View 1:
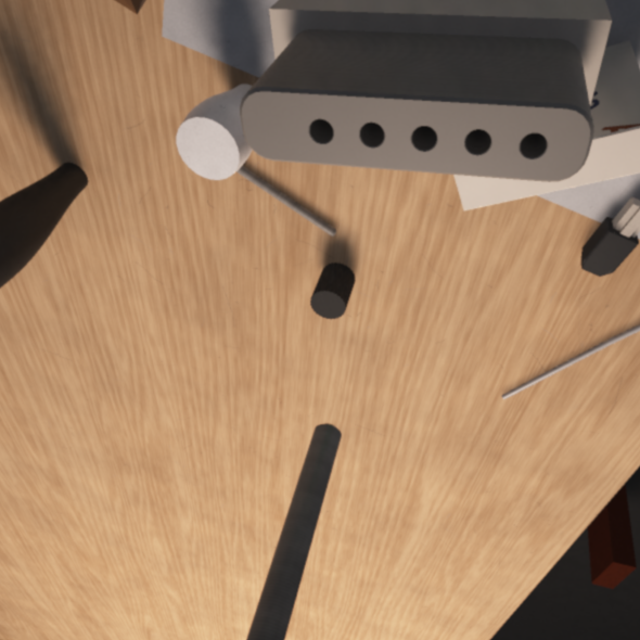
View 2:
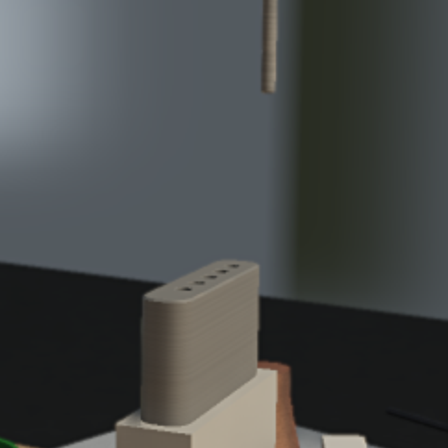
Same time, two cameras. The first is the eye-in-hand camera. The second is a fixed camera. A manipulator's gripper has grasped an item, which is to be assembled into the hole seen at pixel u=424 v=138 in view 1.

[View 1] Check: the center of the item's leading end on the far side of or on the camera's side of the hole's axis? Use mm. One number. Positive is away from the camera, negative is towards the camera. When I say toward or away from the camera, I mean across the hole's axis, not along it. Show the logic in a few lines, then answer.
View 1: tip at [329, 428], hole at [424, 138]
View 2: tip at [267, 93], hole at [208, 276]
Let g be the gap along the axis, d the offset away from view 1's camera, and s the offset to the right in view 1
s ≈ -1.8 mm
In view 1 it looks 48.1 mm out along the axis: 0.43 g + 0.9 d + 0.01 s = 48.1
In view 2 it looks 59.9 mm out along the axis: 0.98 g - 0.1 d + 0.16 s = 59.9
Solving: g = 63.8 mm, d = 23.0 mm
Answer: 23.0

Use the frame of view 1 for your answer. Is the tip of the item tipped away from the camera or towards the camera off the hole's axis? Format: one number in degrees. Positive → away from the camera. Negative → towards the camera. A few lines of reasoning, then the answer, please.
Tip at [329, 428]
30 mm back along its center line: [275, 606]
If it were straight, that would be at [275, 606]
The difference has a component of 0.0 px away from the camera
At about 2.68 px/mm, that's 0.0 / 2.68 = 0.0 mm
Its tail end leans asin(0.0 / 30) = 0° that way
Answer: 0

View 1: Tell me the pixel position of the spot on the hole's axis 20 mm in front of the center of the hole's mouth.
[411, 184]

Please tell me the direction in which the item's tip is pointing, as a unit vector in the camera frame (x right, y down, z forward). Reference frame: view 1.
[0.20, -0.69, 0.69]

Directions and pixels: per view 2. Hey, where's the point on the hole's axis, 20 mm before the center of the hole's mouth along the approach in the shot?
[209, 218]

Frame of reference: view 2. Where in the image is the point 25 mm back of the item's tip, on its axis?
[269, 16]

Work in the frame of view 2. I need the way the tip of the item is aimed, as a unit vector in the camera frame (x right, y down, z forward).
[-0.02, 1.00, 0.10]

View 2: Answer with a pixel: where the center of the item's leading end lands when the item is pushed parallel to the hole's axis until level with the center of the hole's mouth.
[263, 286]

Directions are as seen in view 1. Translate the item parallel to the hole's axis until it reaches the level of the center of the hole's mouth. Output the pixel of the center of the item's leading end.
[391, 223]

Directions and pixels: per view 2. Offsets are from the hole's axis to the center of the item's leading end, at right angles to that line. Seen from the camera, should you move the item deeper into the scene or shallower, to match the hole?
Deeper

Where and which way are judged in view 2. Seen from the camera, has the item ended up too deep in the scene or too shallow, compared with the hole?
Too shallow
